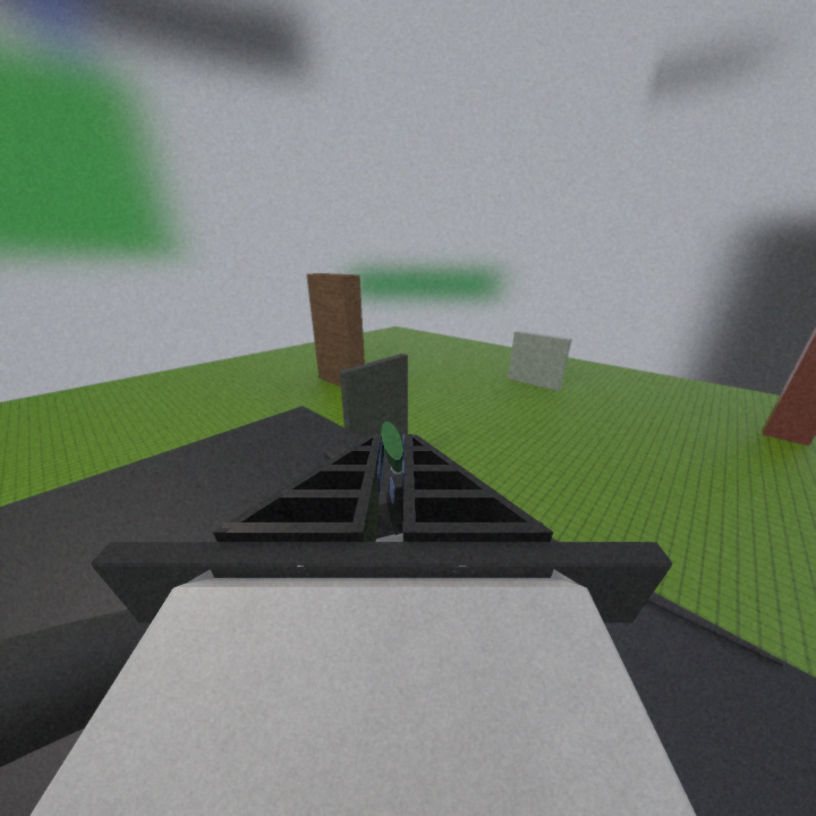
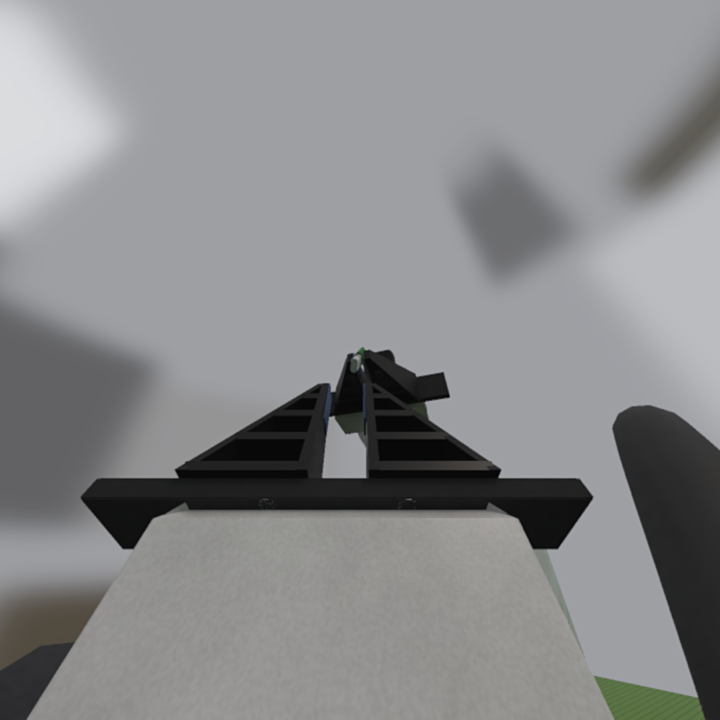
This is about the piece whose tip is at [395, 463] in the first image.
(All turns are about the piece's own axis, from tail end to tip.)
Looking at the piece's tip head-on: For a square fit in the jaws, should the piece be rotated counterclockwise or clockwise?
counterclockwise
